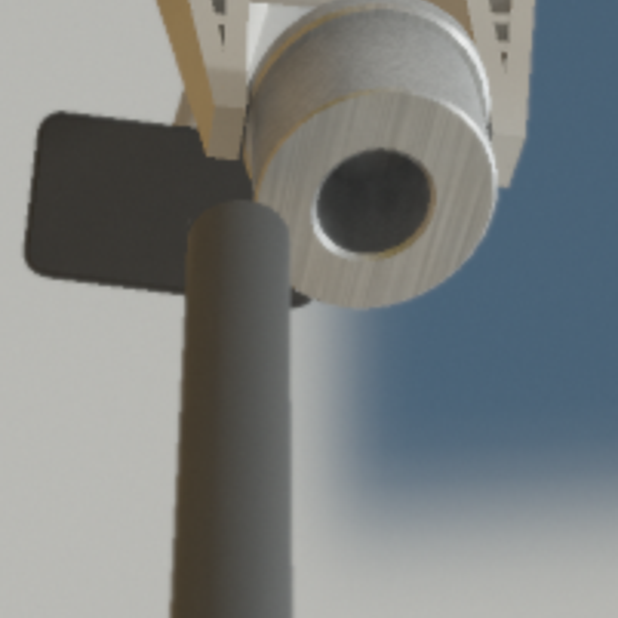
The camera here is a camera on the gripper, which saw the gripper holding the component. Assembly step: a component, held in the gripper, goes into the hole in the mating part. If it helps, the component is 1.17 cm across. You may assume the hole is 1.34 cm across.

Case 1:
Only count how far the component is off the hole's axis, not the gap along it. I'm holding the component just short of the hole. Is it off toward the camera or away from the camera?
It's off toward the camera.
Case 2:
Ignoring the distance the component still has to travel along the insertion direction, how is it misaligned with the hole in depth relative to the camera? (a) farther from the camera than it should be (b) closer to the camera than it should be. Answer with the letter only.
b
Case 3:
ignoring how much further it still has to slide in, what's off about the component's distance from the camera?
it's too close
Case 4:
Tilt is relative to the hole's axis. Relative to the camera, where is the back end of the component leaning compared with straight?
Away from the camera
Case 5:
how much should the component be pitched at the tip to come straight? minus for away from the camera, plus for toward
-11°
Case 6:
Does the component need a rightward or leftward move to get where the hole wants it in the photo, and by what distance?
Rightward, 16 mm
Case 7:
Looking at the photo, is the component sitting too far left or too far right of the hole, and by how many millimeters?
Too far left, 16 mm
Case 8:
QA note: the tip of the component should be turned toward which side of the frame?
Left
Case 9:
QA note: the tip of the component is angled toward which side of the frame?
Right
